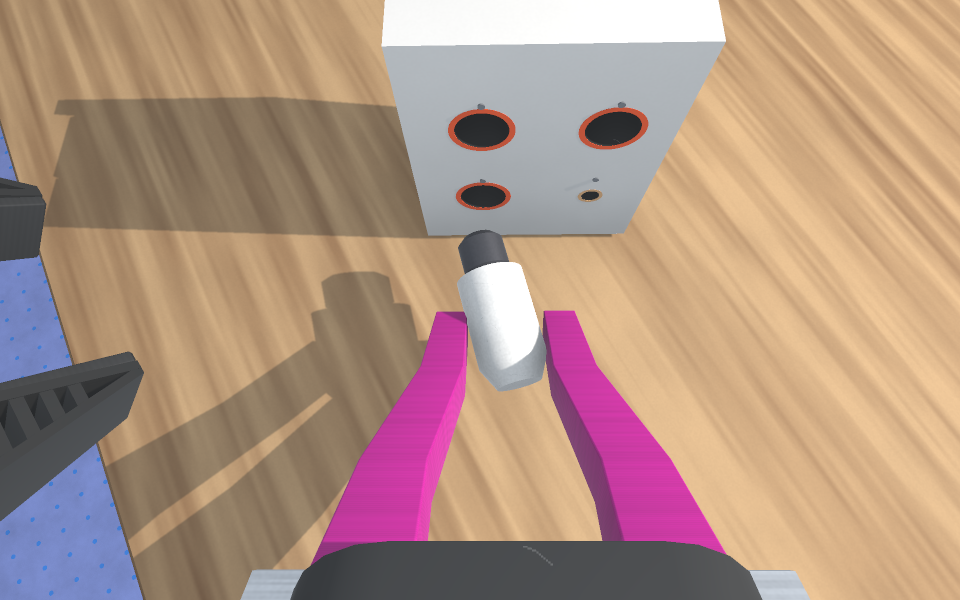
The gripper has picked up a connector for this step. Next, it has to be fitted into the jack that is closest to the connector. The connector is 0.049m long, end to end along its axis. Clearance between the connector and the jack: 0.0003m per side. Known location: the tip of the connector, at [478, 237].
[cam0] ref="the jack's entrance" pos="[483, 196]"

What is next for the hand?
Swing the connector's tail end 14.3° to the left, pivoting on its leading end. Move the connector 1.6 mm to the right and 2.4 mm further from the camera. Then slide it straight in.
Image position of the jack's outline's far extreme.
[483, 207]
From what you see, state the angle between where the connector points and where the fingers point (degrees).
43.4°
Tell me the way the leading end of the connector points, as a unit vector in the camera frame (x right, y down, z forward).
[-0.25, -0.92, 0.32]
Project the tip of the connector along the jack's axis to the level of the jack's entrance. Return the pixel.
[478, 193]
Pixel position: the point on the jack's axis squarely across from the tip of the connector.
[483, 240]
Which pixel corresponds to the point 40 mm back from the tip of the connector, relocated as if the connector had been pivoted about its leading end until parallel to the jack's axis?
[478, 359]
